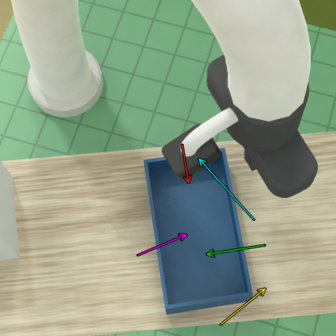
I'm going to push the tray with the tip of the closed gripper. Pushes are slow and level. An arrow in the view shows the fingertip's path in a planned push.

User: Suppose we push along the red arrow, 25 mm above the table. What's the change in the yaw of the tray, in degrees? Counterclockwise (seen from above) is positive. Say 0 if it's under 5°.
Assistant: 0
